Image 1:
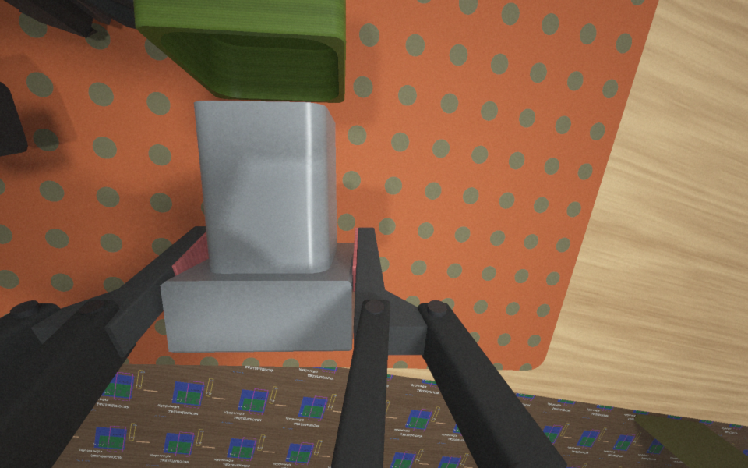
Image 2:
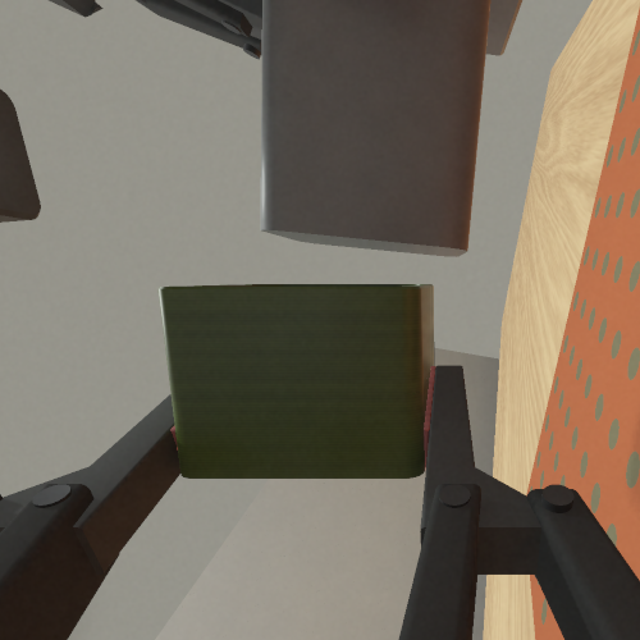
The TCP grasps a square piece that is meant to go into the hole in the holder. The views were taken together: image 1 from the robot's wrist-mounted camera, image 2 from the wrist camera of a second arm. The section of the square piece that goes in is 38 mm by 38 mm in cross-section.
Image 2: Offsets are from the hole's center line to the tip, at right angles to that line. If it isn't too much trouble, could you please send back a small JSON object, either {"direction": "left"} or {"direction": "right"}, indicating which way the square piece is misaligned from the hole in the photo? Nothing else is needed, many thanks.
{"direction": "right"}

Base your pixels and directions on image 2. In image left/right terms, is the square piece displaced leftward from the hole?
No

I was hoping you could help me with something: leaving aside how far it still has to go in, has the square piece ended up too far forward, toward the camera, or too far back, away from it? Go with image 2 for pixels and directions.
forward

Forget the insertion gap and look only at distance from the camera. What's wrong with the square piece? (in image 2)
Too close to the camera.

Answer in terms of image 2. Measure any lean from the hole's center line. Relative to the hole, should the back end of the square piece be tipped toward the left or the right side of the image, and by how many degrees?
Toward the left side, 5.2 degrees

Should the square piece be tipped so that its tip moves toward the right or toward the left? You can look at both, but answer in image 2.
Its tip should move toward the right.
